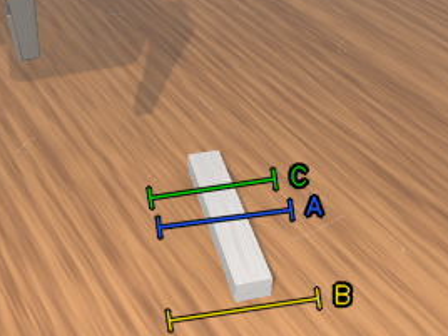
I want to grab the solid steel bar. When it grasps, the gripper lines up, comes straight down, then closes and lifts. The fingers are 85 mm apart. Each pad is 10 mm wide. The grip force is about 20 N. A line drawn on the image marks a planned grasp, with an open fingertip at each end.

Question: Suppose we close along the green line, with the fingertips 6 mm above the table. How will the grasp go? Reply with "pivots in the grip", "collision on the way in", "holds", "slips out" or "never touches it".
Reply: holds
